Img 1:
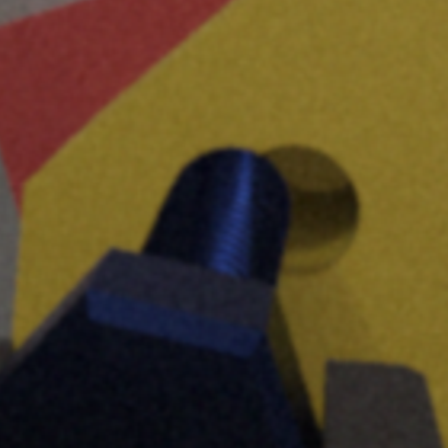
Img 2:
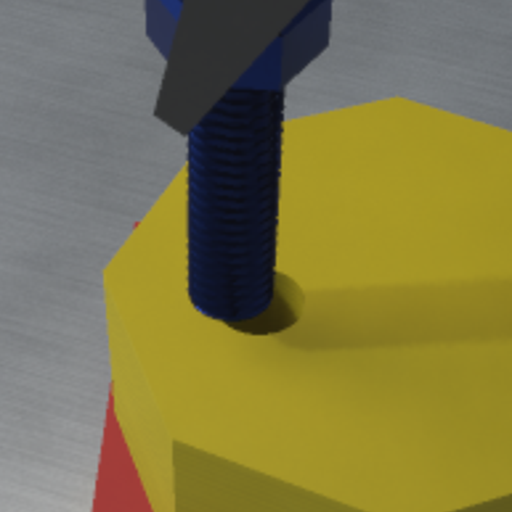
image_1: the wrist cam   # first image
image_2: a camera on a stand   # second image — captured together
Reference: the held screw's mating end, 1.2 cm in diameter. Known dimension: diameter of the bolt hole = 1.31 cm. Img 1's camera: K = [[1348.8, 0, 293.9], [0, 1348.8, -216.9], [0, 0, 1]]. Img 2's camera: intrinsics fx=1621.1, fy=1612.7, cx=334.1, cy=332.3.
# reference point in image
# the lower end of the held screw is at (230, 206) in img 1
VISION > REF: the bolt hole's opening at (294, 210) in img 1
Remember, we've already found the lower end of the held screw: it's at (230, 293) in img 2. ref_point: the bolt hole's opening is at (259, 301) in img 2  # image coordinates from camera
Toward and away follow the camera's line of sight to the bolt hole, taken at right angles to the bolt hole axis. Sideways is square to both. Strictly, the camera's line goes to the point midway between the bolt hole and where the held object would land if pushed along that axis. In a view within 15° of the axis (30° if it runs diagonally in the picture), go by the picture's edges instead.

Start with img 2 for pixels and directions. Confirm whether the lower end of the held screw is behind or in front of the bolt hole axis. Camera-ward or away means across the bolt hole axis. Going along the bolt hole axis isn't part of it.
in front
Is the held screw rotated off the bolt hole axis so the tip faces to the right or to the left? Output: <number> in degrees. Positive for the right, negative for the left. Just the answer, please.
-1
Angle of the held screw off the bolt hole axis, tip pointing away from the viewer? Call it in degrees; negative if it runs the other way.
-2
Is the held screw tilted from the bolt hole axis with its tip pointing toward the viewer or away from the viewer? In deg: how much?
toward, 2 degrees
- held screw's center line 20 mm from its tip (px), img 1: (204, 283)
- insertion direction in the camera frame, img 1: [0.10, 0.01, 1.00]
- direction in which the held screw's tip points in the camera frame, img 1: [0.06, 0.00, 1.00]
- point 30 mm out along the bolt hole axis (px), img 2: (261, 139)
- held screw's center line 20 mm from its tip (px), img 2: (233, 181)
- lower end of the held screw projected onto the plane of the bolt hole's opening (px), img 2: (231, 323)
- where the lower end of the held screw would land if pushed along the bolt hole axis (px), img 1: (239, 187)
